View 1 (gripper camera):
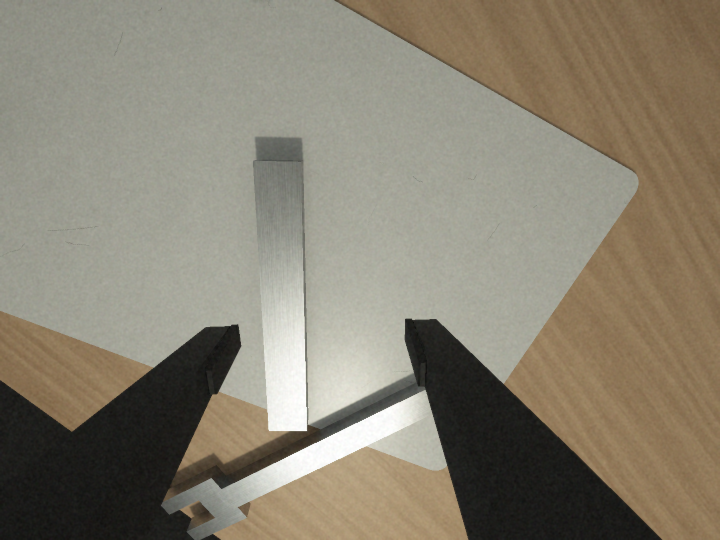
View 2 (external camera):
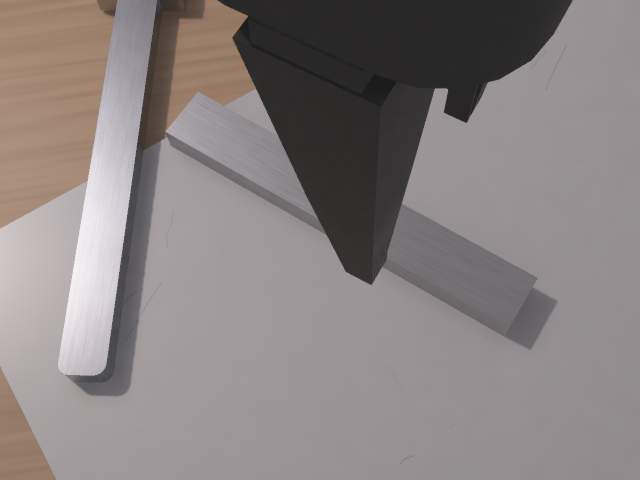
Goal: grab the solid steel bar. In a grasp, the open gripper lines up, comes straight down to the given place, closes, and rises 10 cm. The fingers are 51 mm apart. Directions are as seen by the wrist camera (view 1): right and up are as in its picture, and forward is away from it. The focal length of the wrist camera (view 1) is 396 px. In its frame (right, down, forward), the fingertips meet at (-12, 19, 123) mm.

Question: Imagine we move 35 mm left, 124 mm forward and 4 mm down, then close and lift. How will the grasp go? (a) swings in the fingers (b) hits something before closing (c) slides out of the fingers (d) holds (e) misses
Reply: d

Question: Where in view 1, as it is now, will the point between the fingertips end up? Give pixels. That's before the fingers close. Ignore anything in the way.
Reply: (285, 306)

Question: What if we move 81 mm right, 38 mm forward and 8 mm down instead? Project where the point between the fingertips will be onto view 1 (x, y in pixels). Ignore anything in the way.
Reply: (530, 336)

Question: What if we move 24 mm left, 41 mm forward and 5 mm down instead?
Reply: (274, 328)
